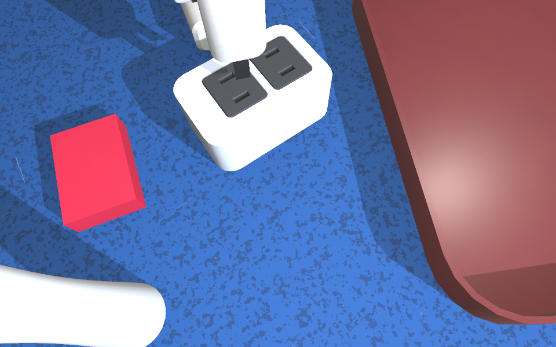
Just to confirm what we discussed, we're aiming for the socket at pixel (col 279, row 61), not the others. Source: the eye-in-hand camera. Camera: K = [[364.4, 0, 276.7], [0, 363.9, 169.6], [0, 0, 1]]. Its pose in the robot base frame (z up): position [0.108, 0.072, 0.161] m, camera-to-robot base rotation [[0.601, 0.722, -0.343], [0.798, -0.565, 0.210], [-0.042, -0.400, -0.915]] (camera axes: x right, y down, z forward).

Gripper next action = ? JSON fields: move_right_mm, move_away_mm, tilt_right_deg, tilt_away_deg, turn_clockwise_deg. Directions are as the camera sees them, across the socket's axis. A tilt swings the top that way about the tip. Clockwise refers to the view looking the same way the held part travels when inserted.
{"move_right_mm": 17.7, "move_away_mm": 6.1, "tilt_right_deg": -2, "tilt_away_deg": 5, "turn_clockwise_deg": -21}
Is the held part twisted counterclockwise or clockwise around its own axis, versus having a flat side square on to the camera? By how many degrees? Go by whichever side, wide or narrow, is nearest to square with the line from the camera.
Counterclockwise, 5°
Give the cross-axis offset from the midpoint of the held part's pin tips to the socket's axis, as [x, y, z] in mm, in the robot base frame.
[3.6, 18.4, 0.0]
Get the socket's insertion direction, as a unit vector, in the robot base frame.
[0.00, 0.00, -1.00]
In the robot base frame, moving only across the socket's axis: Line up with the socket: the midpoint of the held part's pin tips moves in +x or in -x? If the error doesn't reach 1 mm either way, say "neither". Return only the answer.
+x
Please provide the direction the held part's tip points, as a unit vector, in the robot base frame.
[-0.09, 0.01, -1.00]
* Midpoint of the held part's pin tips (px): (240, 65)
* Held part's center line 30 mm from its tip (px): (232, 14)
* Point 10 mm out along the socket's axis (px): (278, 46)
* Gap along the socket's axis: 7.8 mm
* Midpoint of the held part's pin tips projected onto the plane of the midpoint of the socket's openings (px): (242, 76)
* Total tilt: 5°
